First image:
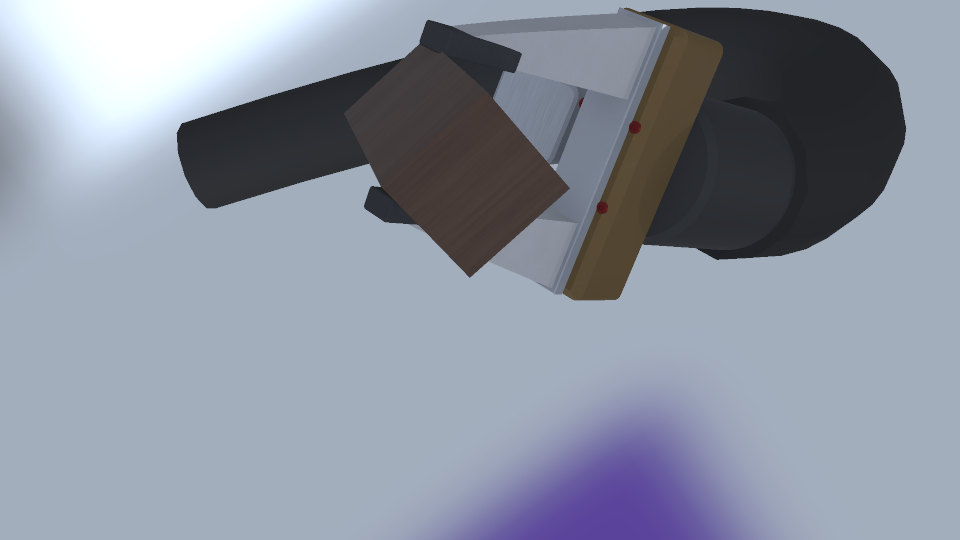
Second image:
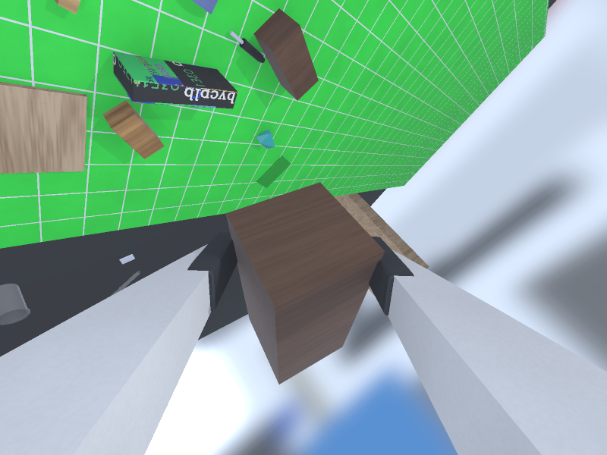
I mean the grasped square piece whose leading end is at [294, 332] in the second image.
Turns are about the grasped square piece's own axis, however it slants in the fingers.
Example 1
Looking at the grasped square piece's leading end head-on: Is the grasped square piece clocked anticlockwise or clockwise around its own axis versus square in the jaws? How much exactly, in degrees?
29° clockwise
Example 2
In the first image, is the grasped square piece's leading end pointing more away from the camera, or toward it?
toward
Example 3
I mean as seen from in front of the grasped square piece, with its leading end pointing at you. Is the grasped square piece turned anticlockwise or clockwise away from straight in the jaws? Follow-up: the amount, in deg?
29° clockwise
